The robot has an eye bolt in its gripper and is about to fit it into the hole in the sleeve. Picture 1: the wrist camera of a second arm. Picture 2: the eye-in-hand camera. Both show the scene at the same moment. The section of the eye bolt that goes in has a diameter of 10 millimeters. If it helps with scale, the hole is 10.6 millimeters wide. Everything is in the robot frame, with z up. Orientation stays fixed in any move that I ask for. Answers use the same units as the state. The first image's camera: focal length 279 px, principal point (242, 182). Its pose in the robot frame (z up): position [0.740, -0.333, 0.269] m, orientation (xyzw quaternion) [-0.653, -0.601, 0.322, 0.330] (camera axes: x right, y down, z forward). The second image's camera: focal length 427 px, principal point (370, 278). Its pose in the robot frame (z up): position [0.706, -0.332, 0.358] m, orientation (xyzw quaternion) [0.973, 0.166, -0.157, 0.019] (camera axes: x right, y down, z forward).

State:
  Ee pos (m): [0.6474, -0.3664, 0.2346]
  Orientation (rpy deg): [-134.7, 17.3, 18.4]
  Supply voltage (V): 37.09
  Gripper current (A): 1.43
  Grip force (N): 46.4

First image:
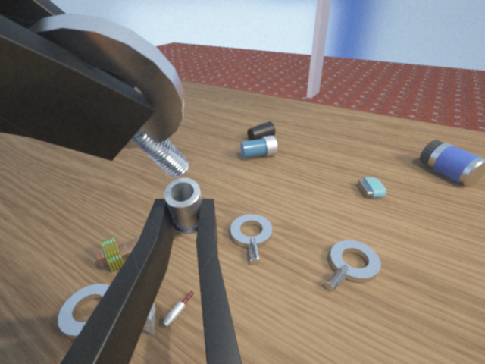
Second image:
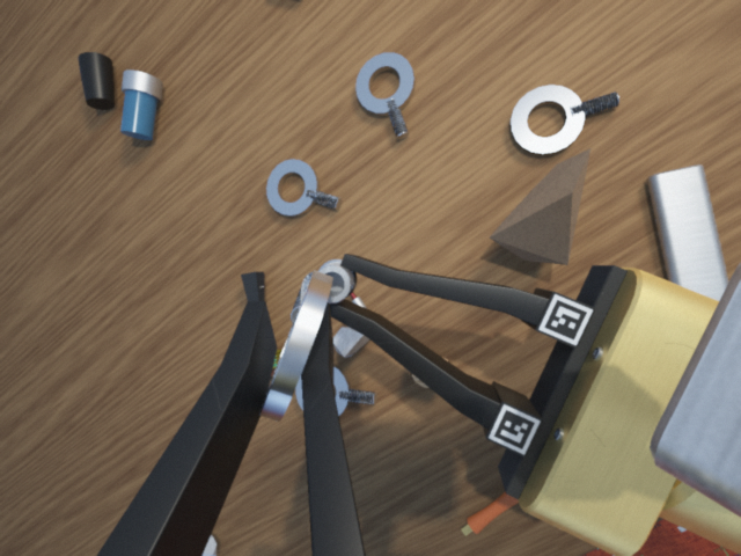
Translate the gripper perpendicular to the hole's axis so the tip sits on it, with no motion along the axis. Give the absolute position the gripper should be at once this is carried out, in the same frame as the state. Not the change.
[0.6525, -0.3664, 0.2329]
